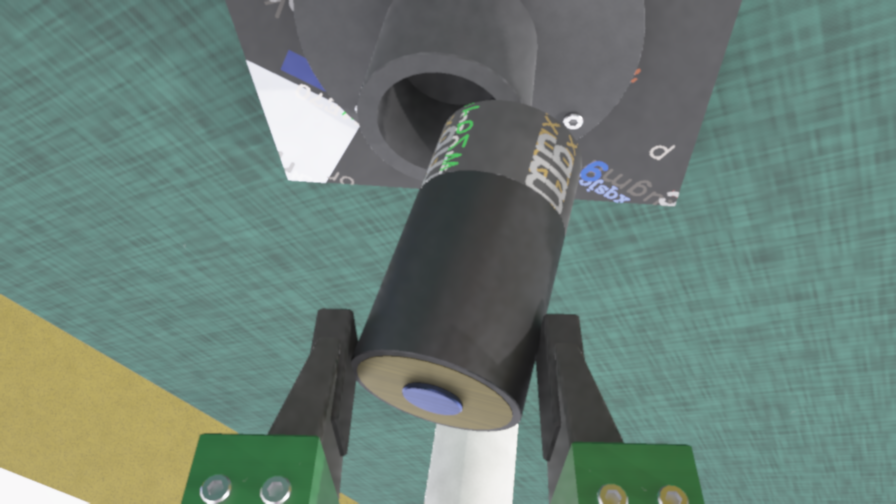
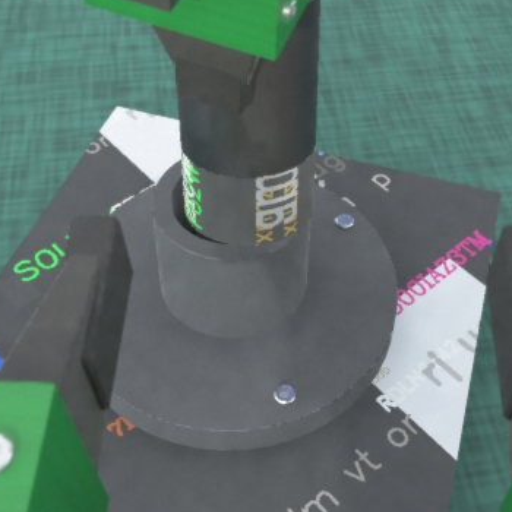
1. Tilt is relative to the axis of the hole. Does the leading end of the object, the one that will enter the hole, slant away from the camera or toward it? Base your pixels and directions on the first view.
toward
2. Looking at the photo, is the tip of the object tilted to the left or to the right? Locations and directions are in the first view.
To the right.
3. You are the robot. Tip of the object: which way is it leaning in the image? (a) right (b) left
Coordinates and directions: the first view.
a
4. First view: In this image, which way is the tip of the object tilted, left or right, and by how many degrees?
Right, 8.0 degrees
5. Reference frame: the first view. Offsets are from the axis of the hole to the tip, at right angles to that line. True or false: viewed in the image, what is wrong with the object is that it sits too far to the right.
True
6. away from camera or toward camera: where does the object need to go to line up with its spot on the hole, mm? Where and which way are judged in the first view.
away from camera, 14.8 mm
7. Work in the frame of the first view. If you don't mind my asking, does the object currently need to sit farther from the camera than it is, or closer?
farther
